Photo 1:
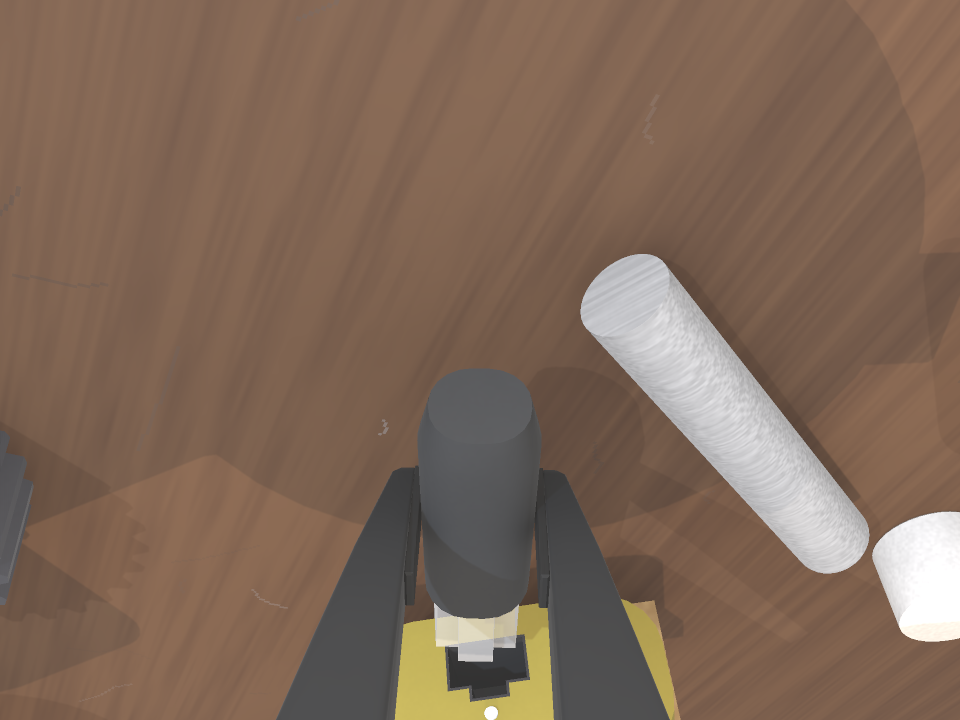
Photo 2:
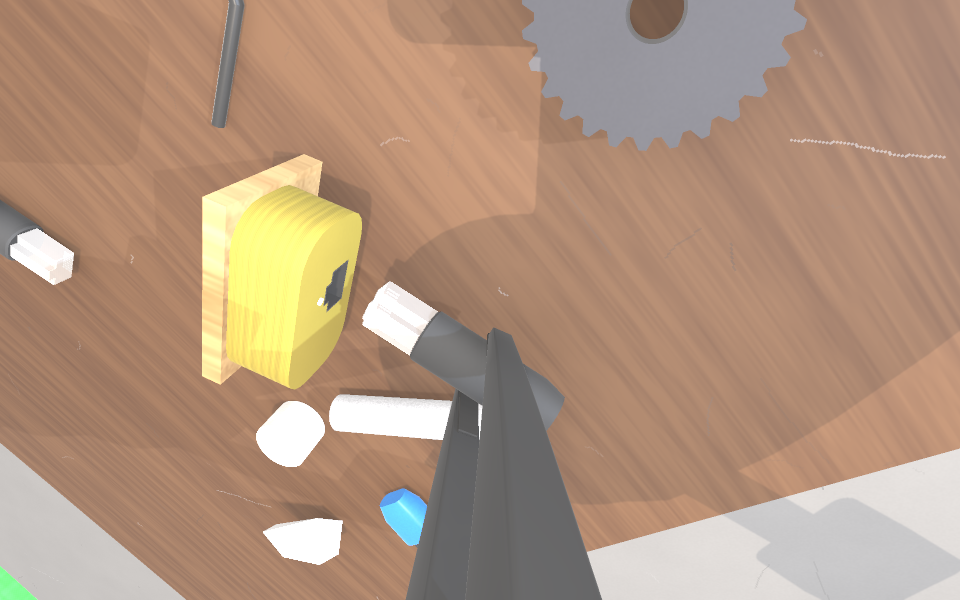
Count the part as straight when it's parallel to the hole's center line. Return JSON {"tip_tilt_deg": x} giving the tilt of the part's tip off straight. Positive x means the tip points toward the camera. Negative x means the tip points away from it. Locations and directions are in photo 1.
{"tip_tilt_deg": -5}
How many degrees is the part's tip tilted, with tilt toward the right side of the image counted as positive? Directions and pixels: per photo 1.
-8°
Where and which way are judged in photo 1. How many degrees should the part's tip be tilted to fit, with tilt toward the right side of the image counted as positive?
8°
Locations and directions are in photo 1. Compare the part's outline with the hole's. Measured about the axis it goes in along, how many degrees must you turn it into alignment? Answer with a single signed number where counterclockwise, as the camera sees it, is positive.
+6 degrees
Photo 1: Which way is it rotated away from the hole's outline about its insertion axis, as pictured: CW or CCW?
CW
